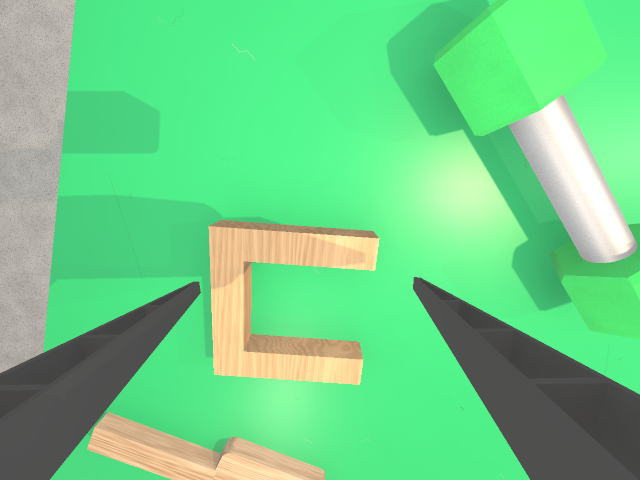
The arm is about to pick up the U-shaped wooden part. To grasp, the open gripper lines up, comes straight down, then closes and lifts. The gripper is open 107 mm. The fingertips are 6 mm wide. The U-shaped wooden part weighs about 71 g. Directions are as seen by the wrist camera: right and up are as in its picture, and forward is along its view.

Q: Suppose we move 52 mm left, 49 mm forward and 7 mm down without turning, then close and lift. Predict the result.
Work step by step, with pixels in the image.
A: Open fingertips: [155, 284] and [311, 281]
Their height above the table: 11 mm
Way in: clear.
The fingers overlap it by 9 mm from their tips.
Width at the pads: 21 mm
Once gripped, the pads press on it about 5° from head-on.
Weight: about 71 g
Center of mass: [277, 303], 34 mm horizontally from the middle of where it's gripped
The pads can hold that.
Answer: It's held firmly, and lifts cleanly.

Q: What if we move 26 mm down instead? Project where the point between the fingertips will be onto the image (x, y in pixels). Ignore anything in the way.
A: [305, 336]

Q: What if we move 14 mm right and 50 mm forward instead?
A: [330, 272]

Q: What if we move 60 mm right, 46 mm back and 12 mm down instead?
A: [482, 346]

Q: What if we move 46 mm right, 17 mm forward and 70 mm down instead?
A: [389, 404]

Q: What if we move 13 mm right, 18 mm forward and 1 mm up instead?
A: [330, 277]

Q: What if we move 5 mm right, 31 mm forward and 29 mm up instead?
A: [316, 229]

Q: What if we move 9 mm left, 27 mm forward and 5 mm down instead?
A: [293, 285]
